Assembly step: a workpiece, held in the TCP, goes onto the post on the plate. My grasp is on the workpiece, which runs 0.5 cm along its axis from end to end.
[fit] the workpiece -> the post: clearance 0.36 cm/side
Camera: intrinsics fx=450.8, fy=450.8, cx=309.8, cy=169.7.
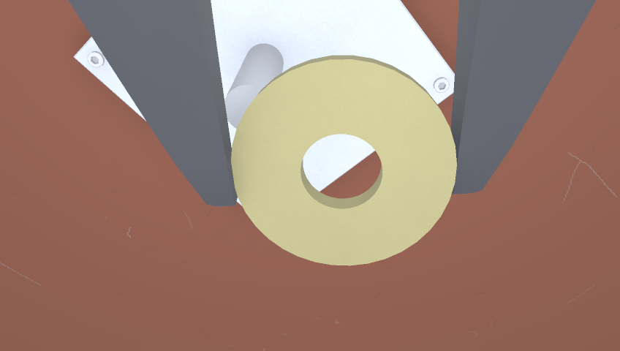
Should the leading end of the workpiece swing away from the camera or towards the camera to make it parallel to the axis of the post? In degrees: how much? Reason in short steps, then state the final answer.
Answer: Leading end at (341, 163)
10 mm back along its center line: (340, 180)
If it were straight, that would be at (344, 184)
The difference has a component of 2.8 px towards the camera
At about 3.76 px/mm, that's 2.8 / 3.76 = 0.7 mm
Its back end leans asin(0.7 / 10) = 4° that way, so its leading end points away from the camera
=> 4° towards
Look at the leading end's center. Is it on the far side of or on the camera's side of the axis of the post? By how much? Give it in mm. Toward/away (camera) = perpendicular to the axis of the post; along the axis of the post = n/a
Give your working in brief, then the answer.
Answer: Leading end at (341, 163), post at (249, 109)
Gap along the axis ≈ 4.4 mm
Pushed straight on, it lands at (340, 155)
Its miss has a component of 39.6 px away from the camera
Scale that way ≈ 3.63 px/mm
Offset = 39.6 / 3.63 = 10.9 mm
=> 10.9 mm to the far side
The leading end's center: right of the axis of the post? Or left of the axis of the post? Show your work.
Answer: Leading end at (341, 163), post at (249, 109)
Gap along the axis ≈ 4.4 mm
Pushed straight on, it lands at (340, 155)
Its miss has a component of 94.7 px right
Scale that way ≈ 3.97 px/mm
Offset = 94.7 / 3.97 = 23.9 mm
=> Right
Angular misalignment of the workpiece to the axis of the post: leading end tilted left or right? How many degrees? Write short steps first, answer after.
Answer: Leading end at (341, 163)
10 mm back along its center line: (340, 180)
If it were straight, that would be at (344, 184)
The difference has a component of 4.1 px left
At about 4.32 px/mm, that's 4.1 / 4.32 = 0.9 mm
Its back end leans asin(0.9 / 10) = 5° that way, so its leading end points right
=> 5° right
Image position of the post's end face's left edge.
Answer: (223, 107)
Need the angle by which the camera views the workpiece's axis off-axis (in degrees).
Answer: 23
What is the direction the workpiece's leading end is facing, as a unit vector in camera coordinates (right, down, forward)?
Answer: [0.09, -0.41, 0.91]
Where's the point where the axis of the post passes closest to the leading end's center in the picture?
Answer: (246, 116)
